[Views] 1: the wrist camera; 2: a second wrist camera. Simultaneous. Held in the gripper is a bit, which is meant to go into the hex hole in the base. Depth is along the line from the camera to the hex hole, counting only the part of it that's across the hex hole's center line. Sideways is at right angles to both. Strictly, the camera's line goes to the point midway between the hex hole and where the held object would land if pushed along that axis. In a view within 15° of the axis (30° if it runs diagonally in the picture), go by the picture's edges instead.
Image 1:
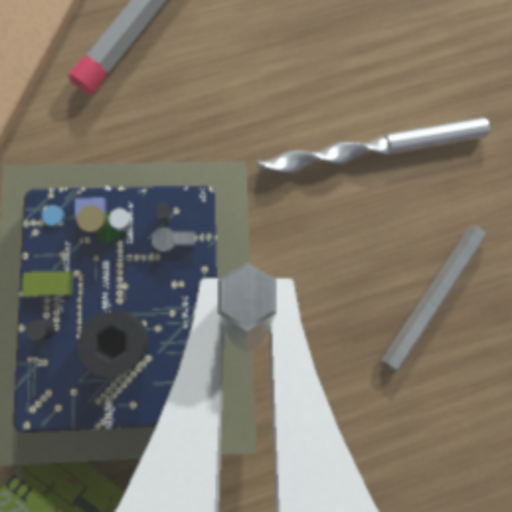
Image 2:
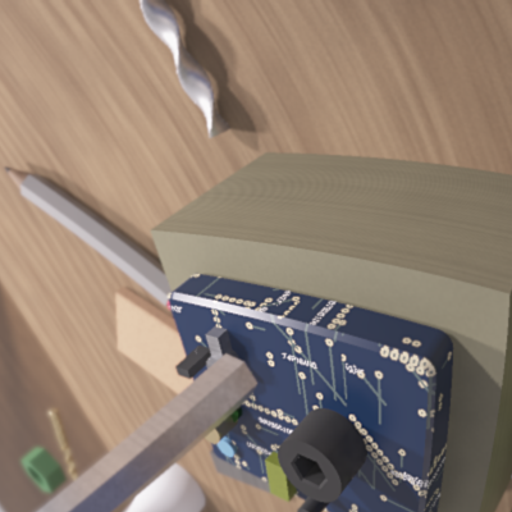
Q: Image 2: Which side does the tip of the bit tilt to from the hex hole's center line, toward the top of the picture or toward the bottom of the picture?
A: down
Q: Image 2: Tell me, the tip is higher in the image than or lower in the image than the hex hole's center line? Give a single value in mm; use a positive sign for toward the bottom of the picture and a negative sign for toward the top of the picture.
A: -17.6
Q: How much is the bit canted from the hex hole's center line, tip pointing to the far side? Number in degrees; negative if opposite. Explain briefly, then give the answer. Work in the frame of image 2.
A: Tip at (241, 372)
20 mm back along its center line: (132, 467)
If it were straight, that would be at (140, 468)
The difference has a component of 6.5 px to the far side
At about 3.15 px/mm, that's 6.5 / 3.15 = 2.1 mm
Its rear end leans asin(2.1 / 20) = 6° that way, so its tip points to the near side
Answer: -6
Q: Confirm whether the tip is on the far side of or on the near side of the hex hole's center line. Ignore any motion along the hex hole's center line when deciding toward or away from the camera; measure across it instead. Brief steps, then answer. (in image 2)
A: Tip at (241, 372), hex hole at (308, 471)
Gap along the axis ≈ 10.6 mm
Pushed straight in, it lands at (283, 330)
Its miss has a component of 83.6 px to the near side
Scale that way ≈ 3.73 px/mm
Offset = 83.6 / 3.73 = 22.4 mm
Answer: near side
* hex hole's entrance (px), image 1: (110, 343)
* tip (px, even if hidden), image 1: (247, 335)
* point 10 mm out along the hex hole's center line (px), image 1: (100, 346)
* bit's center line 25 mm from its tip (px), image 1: (247, 324)
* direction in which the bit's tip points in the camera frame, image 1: [0.00, 0.30, 0.95]
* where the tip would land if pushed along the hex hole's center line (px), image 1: (244, 333)
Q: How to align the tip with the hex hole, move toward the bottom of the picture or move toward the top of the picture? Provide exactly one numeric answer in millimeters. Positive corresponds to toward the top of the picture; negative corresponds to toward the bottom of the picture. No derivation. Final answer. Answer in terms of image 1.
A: -2.0
